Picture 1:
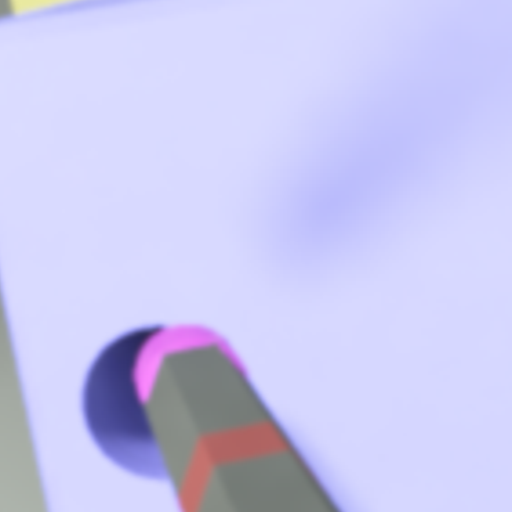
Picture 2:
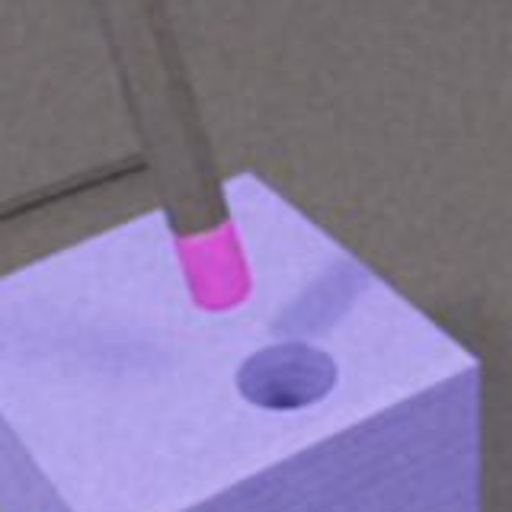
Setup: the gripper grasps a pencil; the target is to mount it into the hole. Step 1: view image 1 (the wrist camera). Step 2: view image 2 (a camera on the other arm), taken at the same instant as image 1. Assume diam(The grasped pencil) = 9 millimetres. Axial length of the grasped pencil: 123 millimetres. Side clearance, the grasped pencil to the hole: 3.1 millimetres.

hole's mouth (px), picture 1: (161, 403)
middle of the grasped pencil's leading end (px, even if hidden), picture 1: (187, 372)
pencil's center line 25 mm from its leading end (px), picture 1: (210, 417)
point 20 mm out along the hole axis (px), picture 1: (123, 458)
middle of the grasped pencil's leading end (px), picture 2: (224, 298)
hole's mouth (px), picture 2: (286, 375)
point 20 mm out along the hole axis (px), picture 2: (272, 266)
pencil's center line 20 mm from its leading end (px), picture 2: (184, 173)
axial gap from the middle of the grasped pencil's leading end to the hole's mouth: 13.6 mm
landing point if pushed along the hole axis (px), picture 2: (236, 370)
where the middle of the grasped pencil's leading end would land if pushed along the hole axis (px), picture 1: (209, 340)

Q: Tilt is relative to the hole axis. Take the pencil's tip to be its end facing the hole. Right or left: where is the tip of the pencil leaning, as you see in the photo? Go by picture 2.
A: right

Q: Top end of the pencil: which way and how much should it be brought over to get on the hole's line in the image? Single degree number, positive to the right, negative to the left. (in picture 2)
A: 8°

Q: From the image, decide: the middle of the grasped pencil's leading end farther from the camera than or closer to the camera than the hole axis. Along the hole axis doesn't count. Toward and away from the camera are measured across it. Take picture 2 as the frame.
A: farther

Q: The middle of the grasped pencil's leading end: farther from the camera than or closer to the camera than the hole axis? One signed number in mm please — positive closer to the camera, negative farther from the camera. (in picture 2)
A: -2.8

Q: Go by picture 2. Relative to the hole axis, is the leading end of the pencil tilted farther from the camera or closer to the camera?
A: closer

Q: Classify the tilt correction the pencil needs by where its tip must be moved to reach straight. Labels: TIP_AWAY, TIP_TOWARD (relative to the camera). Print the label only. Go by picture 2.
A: TIP_AWAY

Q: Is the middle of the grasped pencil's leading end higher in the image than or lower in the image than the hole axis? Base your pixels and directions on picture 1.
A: higher

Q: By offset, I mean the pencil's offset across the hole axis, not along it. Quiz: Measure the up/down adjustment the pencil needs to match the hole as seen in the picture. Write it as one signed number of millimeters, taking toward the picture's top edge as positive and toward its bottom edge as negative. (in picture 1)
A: -6.2 mm
